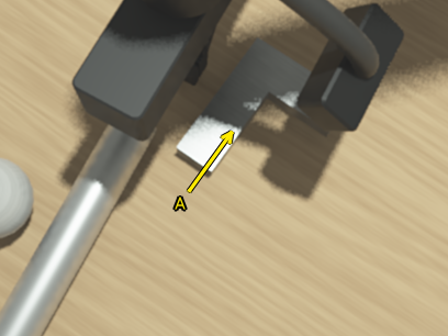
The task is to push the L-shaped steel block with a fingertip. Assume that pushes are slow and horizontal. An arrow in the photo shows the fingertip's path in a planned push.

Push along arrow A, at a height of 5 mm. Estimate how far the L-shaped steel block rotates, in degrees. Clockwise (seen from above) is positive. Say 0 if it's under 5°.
0
